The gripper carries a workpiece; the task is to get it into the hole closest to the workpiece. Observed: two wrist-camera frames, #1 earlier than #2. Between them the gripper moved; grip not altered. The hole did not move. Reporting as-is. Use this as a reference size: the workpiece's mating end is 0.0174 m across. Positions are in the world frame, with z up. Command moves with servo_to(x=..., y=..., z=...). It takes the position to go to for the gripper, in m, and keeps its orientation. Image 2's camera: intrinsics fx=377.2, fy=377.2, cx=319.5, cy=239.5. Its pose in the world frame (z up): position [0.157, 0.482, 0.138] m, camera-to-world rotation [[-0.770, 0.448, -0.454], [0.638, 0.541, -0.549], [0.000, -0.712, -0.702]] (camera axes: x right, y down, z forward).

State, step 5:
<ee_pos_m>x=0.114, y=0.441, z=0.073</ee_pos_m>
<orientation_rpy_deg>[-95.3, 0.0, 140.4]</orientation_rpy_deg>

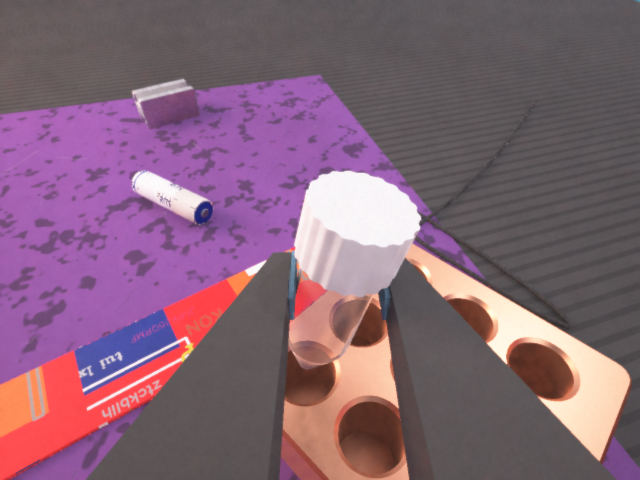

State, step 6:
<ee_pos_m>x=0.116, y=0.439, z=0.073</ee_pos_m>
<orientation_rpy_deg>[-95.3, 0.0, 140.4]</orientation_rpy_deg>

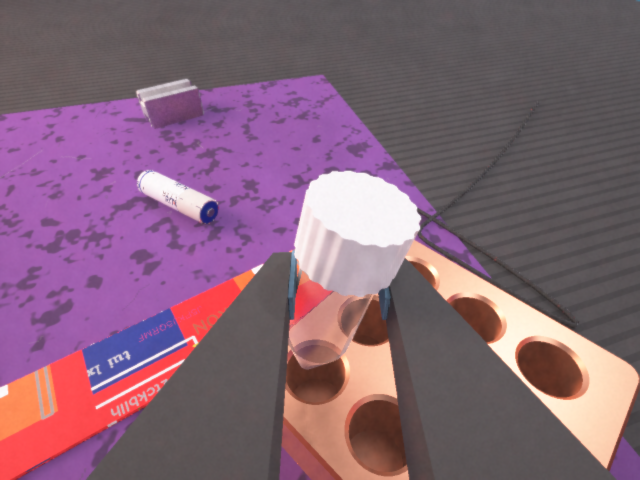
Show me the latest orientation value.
[-95.3, 0.0, 140.4]
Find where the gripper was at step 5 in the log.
x=0.114, y=0.441, z=0.073
